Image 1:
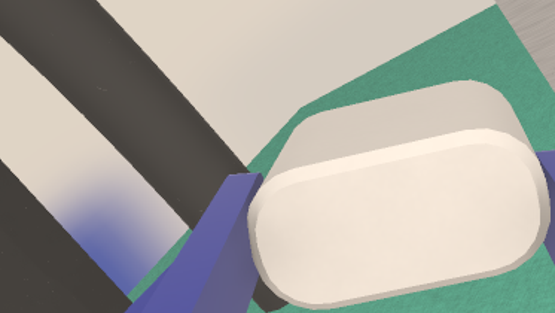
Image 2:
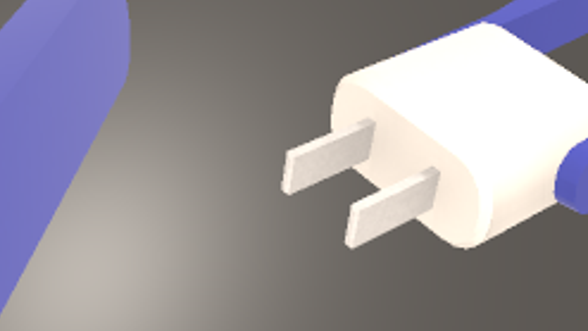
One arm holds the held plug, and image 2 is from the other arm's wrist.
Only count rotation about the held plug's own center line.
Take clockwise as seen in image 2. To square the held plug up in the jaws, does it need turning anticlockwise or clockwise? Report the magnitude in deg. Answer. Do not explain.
anticlockwise, 9°

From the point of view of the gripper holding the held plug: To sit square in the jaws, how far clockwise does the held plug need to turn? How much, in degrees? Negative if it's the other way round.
9
